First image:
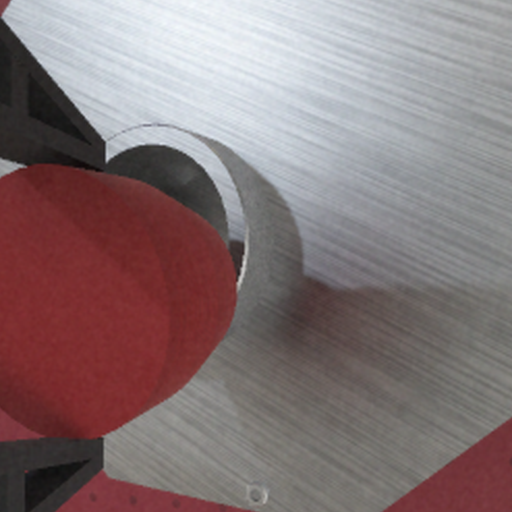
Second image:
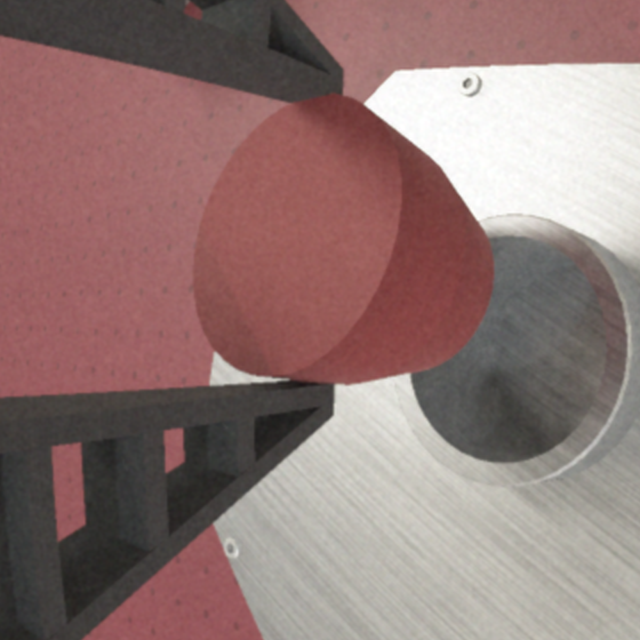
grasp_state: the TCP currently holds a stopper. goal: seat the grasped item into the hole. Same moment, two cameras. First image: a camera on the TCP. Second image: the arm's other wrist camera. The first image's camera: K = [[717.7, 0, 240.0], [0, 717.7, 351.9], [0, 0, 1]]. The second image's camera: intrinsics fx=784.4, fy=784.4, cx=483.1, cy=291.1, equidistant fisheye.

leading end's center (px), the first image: (165, 286)
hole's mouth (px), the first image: (145, 241)
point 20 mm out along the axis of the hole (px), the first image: (60, 233)
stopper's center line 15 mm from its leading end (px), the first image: (103, 297)
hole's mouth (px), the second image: (500, 348)
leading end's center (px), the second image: (418, 284)
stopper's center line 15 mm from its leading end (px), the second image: (344, 254)
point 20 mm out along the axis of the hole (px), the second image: (413, 337)
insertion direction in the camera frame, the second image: [0.51, 0.13, 0.85]
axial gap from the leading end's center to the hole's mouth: 8 mm
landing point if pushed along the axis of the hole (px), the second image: (450, 291)
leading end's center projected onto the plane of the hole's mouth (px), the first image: (194, 286)
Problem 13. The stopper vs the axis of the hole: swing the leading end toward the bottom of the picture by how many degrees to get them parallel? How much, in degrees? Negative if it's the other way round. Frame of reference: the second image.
-6
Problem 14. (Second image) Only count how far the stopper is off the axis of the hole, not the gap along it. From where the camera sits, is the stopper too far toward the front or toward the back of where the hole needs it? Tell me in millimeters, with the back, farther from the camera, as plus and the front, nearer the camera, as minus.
+10 mm
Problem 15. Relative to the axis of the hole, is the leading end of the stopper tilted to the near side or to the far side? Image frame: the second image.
near side
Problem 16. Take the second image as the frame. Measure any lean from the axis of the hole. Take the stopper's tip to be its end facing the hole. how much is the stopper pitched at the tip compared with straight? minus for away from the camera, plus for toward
+2°
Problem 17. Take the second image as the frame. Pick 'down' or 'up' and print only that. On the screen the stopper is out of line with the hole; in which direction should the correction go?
down
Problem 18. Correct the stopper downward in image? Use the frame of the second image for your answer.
Yes
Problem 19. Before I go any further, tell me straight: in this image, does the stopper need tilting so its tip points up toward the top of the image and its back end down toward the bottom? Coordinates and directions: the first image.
No
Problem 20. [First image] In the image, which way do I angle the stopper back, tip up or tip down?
Tip down
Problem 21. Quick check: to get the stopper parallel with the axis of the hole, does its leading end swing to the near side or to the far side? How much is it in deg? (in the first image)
near side, 2°
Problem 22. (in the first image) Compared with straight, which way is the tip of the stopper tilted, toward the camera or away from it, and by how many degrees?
Away from the camera, 2°
